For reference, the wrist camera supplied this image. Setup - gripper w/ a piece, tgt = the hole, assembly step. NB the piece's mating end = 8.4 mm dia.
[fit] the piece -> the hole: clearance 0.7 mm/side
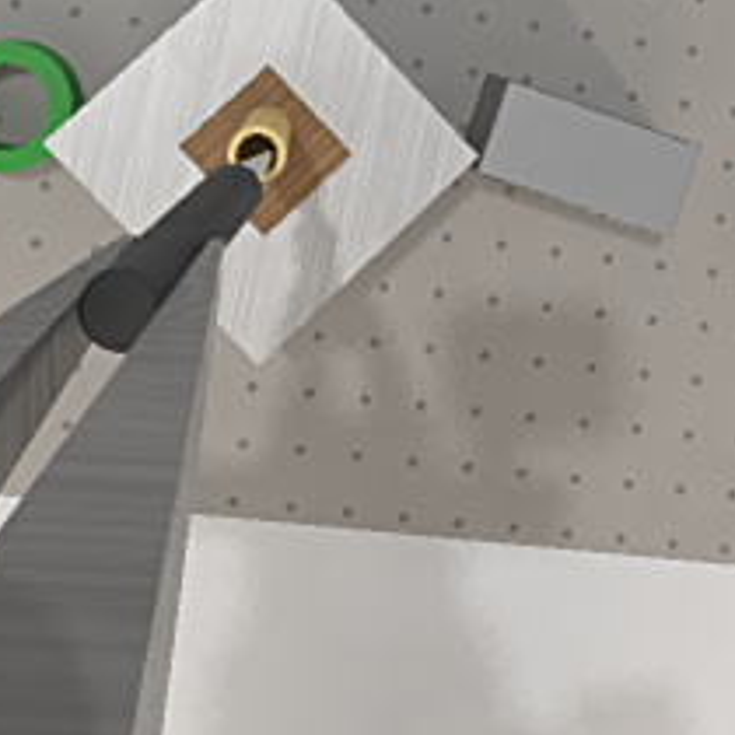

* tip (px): (268, 154)
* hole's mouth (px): (257, 154)
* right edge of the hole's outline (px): (278, 154)
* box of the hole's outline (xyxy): [235, 133, 278, 176]
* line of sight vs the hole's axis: 7°
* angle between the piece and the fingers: 7°
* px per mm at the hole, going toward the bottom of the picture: 4.4

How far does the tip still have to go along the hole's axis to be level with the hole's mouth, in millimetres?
Hard to tell from nearly end-on: roughly 0 to 21 mm. A look from the side would settle it.
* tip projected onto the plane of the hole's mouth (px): (268, 153)

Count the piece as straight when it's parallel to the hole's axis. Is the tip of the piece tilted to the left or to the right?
The tip is tilted to the right.

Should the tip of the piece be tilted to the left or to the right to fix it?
The tip should be tilted to the left.

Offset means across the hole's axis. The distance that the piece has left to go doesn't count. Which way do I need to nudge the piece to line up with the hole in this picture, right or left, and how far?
Left, 2.6 mm

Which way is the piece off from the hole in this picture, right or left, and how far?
Right, 2.6 mm

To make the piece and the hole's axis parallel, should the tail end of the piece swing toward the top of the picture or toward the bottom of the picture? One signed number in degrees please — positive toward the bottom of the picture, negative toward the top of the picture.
-3

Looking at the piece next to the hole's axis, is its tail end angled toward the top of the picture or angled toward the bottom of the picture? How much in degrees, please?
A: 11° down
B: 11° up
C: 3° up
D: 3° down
D

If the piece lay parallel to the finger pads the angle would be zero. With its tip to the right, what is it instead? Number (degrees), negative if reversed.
0
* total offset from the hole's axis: 2.6 mm
